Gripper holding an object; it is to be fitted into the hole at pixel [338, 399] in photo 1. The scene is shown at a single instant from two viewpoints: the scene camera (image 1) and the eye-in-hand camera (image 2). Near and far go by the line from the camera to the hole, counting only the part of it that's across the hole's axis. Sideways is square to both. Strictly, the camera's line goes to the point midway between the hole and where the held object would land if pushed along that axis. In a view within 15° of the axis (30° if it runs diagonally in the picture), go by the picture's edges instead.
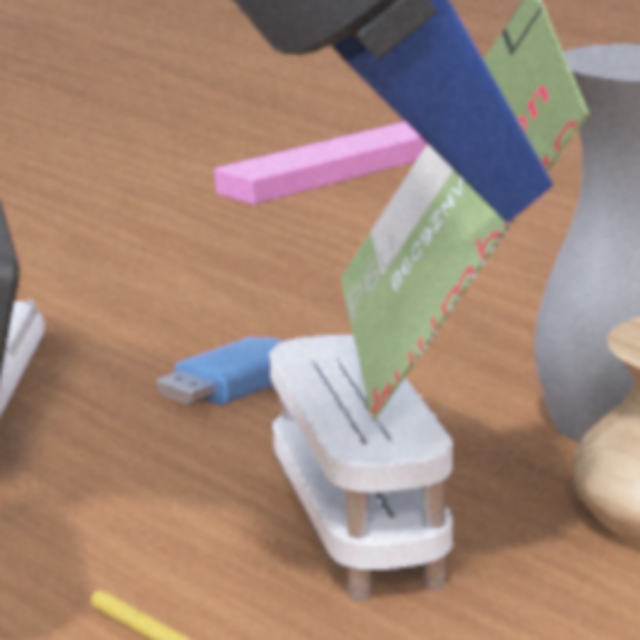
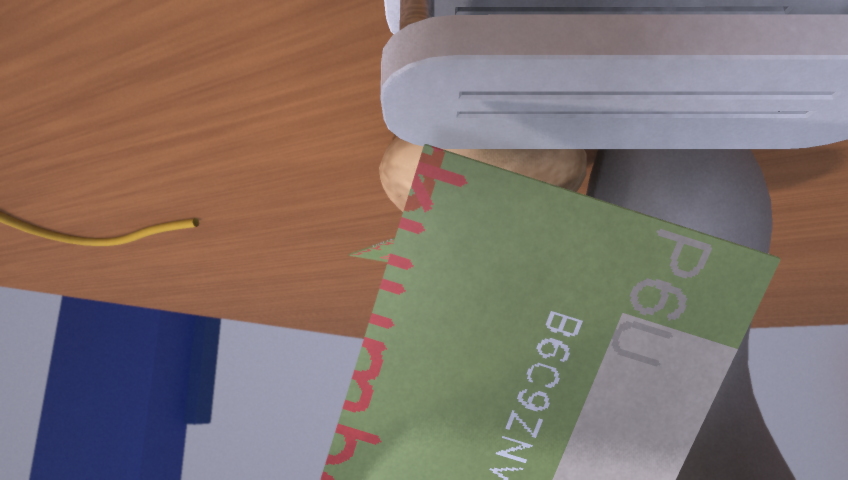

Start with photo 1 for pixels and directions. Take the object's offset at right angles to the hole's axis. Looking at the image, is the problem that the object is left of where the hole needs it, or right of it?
It's right of it.
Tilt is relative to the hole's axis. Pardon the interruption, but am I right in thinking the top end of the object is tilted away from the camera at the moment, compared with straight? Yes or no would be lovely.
No
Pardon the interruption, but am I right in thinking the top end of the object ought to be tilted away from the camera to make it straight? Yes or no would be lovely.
Yes
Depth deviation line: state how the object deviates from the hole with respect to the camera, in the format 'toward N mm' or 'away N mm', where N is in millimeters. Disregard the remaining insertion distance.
toward 6.1 mm
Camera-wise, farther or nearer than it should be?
Nearer
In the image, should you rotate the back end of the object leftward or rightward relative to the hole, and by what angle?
Leftward, 30°
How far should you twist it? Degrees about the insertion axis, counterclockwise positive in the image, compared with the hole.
+2
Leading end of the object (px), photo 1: (356, 346)
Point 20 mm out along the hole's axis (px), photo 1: (335, 318)
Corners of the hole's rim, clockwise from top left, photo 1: (311, 360), (316, 360), (368, 441), (362, 441)
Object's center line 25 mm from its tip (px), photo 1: (411, 264)
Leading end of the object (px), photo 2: (603, 200)
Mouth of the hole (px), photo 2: (648, 95)
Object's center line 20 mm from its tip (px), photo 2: (554, 325)
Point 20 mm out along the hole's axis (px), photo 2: (664, 227)
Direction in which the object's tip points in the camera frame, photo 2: [0.30, -0.93, -0.21]
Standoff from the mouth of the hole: 15.2 mm
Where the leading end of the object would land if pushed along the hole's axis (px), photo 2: (594, 105)
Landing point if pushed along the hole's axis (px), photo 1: (358, 408)
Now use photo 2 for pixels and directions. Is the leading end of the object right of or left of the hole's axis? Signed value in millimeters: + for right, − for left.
-7.5
